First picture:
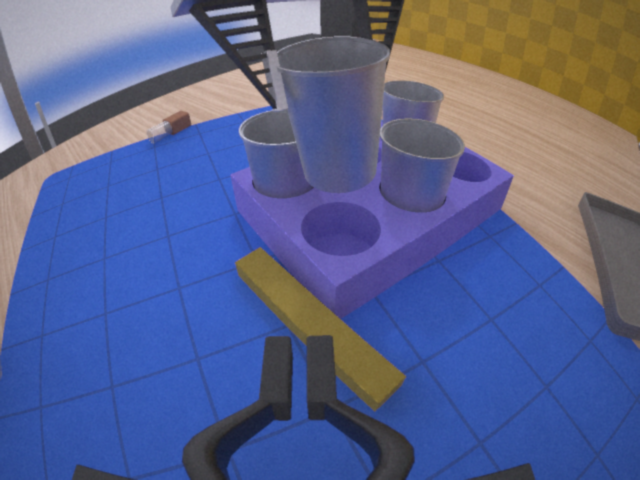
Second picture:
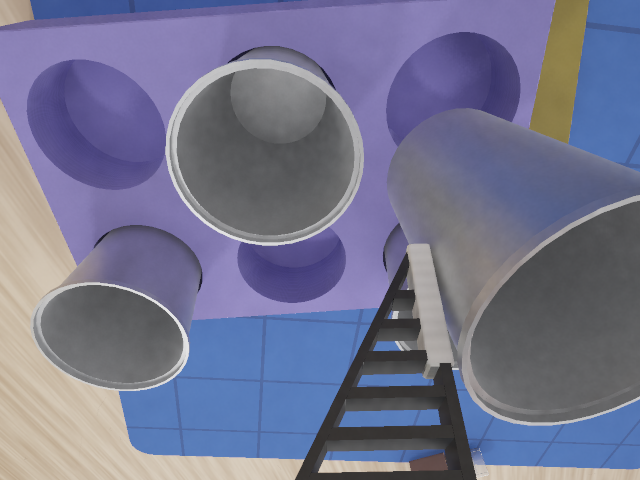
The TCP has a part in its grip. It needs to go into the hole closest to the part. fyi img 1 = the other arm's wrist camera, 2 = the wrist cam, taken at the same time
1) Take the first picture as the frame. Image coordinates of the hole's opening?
(341, 226)
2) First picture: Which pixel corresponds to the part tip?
(340, 169)
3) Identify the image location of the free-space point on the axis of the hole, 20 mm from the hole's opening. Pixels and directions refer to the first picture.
(342, 200)
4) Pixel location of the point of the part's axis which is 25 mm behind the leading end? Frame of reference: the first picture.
(337, 133)
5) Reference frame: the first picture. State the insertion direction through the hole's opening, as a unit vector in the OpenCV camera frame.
[0.02, 0.71, 0.70]
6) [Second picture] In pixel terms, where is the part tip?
(450, 174)
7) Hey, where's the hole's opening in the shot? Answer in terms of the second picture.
(452, 105)
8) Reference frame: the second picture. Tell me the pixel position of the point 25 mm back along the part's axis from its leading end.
(487, 210)
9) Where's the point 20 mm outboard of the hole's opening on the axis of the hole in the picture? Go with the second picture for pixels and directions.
(470, 122)
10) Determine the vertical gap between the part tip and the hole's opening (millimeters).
31.2 mm
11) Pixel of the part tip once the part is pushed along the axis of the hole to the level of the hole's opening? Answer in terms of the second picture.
(427, 140)
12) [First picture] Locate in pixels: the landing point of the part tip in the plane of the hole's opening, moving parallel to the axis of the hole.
(338, 210)
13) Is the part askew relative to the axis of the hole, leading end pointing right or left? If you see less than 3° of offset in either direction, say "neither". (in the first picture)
Right
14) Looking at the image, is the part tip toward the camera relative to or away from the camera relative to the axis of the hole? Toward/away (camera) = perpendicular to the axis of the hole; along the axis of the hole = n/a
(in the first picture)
Away
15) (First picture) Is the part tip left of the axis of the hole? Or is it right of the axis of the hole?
Left
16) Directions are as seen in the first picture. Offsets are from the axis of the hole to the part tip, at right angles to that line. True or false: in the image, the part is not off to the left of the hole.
False
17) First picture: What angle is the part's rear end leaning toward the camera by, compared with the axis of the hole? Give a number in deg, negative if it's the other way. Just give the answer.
5
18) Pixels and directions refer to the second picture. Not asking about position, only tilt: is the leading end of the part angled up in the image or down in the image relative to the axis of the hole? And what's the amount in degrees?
Down, 1°
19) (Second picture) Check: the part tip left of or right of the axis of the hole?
Left
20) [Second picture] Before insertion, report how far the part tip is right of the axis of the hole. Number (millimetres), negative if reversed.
-7.6
